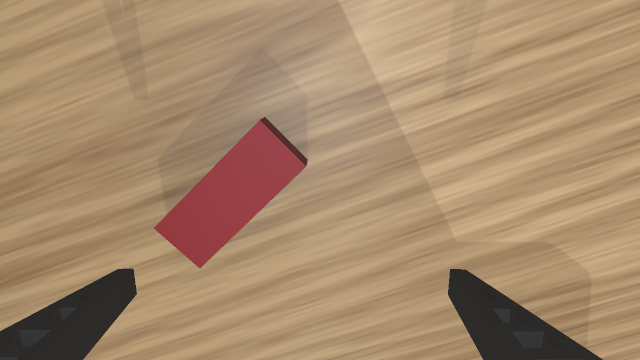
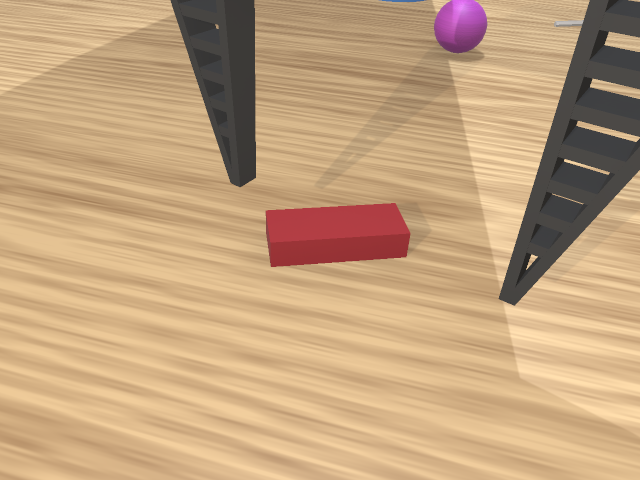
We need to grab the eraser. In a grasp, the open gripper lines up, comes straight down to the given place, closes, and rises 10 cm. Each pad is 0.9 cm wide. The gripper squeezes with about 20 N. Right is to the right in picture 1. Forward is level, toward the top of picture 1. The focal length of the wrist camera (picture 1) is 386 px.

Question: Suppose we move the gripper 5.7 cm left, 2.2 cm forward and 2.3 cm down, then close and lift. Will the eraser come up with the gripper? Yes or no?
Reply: No

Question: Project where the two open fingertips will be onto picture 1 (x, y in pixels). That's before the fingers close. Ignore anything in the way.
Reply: [0, 193] and [274, 193]

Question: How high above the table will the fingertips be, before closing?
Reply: 0.8 cm

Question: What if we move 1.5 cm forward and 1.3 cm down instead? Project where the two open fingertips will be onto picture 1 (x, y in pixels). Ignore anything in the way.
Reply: [148, 221] and [440, 221]

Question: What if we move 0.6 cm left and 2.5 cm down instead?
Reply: [151, 248] and [413, 248]

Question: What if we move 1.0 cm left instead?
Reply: [105, 281] and [418, 281]

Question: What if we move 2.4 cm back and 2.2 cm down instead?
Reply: [169, 308] and [425, 309]
